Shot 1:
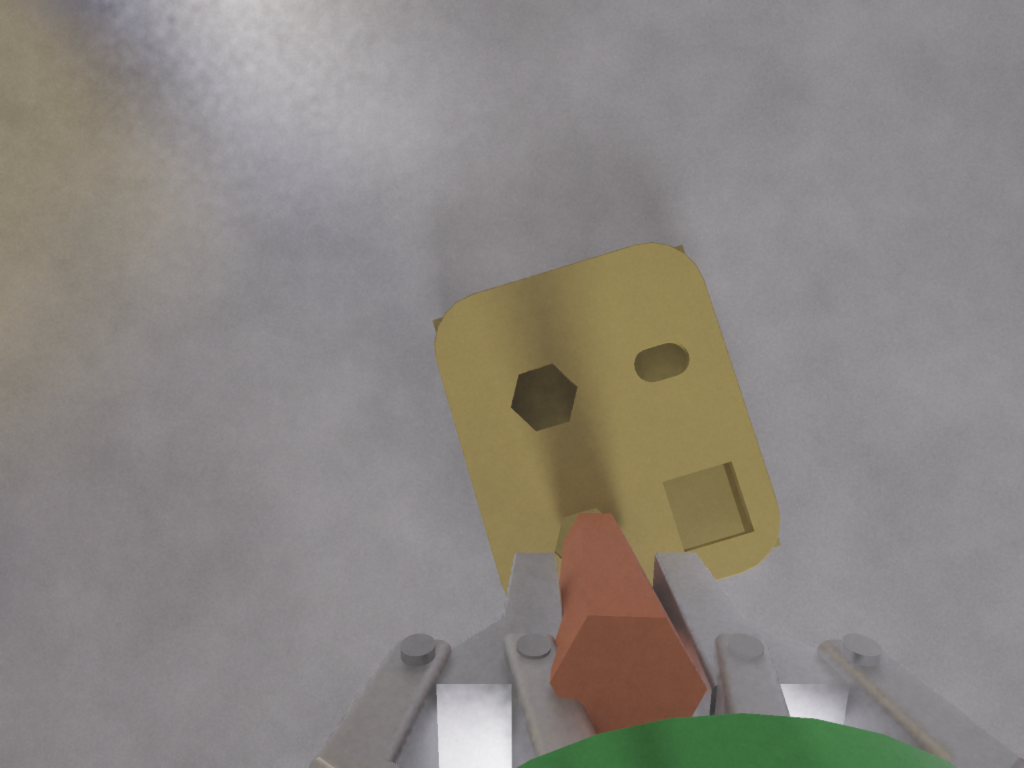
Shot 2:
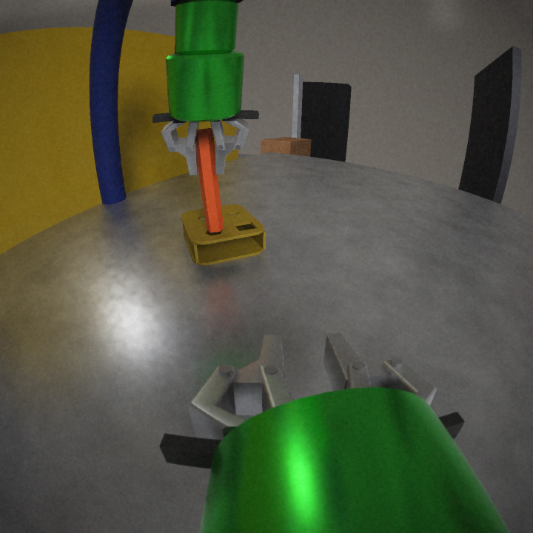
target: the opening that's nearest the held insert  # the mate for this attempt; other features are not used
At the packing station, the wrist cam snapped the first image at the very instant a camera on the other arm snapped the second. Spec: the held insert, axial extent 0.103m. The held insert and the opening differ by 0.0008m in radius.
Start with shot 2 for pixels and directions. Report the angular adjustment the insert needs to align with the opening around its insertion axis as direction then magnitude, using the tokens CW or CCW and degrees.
CCW 17

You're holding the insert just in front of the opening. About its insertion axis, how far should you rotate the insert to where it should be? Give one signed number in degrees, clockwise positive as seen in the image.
-17°

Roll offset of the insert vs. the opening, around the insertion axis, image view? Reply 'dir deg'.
cw 17

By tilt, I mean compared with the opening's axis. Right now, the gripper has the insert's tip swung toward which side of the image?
Right

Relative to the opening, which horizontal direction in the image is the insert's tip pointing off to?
Right

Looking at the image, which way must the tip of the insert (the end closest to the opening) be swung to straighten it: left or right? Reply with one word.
left

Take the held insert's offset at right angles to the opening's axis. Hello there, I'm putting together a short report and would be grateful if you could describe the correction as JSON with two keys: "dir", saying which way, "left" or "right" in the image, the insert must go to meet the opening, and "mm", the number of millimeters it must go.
{"dir": "left", "mm": 1.9}

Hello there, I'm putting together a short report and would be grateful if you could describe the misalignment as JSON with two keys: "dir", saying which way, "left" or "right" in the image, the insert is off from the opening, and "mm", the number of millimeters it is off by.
{"dir": "right", "mm": 1.9}

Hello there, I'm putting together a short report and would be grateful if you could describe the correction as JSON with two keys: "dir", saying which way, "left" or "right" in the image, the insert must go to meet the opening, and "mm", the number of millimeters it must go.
{"dir": "left", "mm": 1.9}
